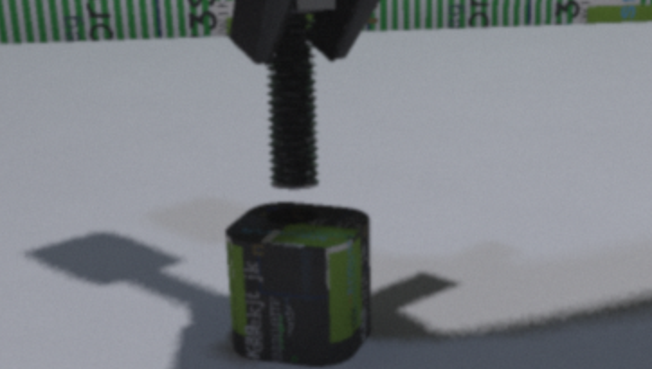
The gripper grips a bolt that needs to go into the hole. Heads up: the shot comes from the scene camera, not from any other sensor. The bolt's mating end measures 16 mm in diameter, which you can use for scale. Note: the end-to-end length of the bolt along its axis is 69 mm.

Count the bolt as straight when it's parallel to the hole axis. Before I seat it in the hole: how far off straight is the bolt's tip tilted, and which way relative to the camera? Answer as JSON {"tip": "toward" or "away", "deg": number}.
{"tip": "toward", "deg": 8}
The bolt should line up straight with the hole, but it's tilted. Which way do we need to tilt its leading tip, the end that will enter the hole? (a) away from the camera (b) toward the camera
a
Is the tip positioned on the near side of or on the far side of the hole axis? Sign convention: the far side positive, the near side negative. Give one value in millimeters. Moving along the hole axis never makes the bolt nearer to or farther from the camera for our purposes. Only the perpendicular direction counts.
0.3
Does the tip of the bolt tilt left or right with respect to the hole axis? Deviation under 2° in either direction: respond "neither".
neither
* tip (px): x=294, y=185
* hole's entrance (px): x=291, y=216
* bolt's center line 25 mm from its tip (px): x=292, y=105
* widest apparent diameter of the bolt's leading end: 46 px
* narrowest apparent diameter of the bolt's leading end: 7 px
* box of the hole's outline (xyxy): [265, 207, 318, 224]
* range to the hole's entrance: 42.3 cm
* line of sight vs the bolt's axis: 81°
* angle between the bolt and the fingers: 30°
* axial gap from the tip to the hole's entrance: 9.9 mm
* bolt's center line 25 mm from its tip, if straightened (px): x=291, y=107
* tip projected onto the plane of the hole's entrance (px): x=295, y=215
